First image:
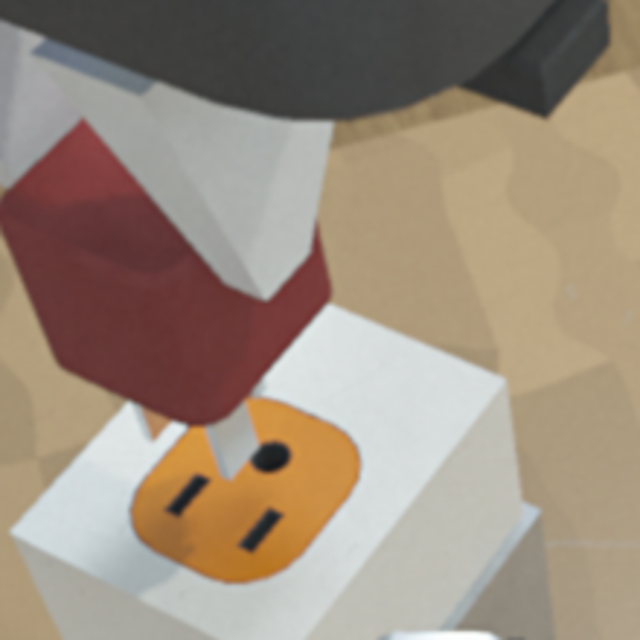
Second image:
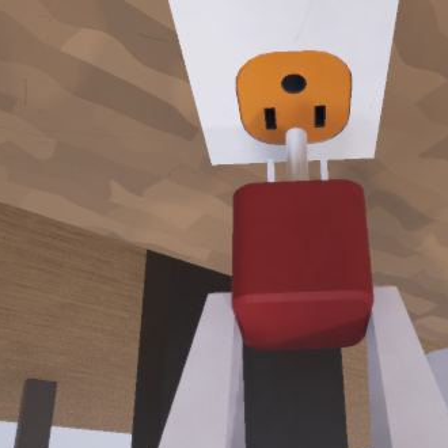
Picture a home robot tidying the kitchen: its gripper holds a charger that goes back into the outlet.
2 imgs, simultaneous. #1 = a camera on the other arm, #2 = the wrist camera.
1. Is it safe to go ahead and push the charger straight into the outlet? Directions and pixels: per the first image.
Yes. It's lined up and straight, so guide it straight in.
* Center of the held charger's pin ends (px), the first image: (225, 418)
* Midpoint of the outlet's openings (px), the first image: (246, 486)
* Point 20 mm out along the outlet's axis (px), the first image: (216, 394)
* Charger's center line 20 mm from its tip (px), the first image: (193, 317)
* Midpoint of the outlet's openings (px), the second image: (294, 102)
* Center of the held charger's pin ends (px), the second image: (296, 151)
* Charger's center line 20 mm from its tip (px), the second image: (299, 223)
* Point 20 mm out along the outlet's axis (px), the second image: (297, 168)
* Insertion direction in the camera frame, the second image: [-0.04, -0.93, 0.38]
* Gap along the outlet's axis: 15.0 mm
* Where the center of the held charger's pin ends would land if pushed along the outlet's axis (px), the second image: (294, 102)
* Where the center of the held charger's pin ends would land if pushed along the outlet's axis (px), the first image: (246, 485)
